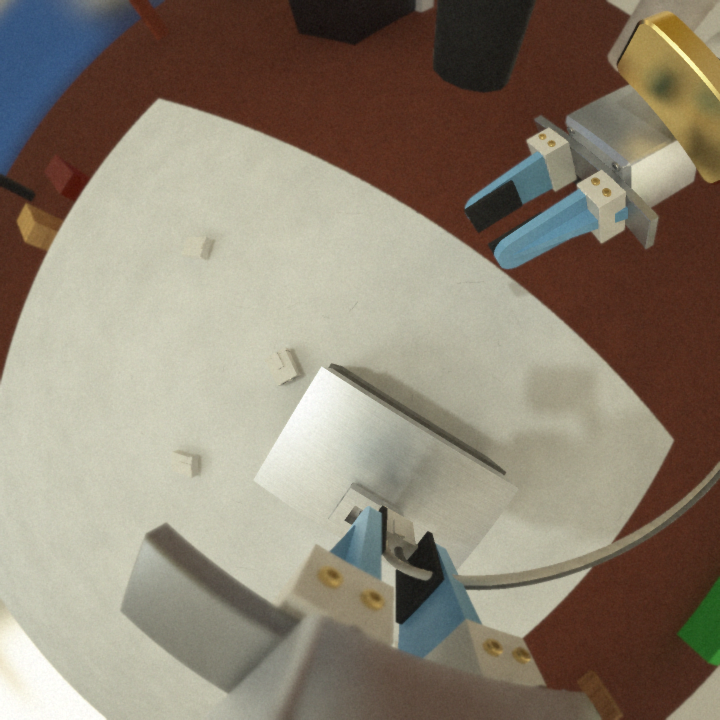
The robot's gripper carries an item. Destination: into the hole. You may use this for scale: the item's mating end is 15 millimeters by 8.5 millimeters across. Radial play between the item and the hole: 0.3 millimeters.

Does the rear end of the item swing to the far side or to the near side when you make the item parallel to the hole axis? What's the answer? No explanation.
near side
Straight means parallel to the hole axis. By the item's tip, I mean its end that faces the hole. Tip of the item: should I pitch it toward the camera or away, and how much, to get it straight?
Away, 2.6°
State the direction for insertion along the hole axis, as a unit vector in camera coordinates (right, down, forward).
[0.09, 0.06, 0.99]
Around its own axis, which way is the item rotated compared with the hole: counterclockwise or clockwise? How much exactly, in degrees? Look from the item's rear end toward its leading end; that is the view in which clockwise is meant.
clockwise, 0.8 degrees
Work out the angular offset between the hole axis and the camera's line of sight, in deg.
25.7 degrees
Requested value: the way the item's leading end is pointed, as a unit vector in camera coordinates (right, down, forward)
[0.09, 0.01, 1.00]
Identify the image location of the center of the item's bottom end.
[391, 520]
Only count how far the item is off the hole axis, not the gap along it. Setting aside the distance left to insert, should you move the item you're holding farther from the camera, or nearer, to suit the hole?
Farther
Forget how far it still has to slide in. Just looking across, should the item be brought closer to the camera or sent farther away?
farther away
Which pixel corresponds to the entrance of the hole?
[364, 521]
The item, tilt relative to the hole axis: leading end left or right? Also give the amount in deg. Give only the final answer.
left, 0.2 degrees
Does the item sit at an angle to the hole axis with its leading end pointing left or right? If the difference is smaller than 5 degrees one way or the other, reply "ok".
ok
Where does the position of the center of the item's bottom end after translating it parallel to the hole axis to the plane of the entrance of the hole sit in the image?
[391, 510]
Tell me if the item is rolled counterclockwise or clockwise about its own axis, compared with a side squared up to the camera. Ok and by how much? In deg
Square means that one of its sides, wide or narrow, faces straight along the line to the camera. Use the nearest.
clockwise, 33.7 degrees
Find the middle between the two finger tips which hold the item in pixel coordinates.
[391, 540]
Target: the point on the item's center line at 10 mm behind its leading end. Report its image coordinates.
[391, 532]
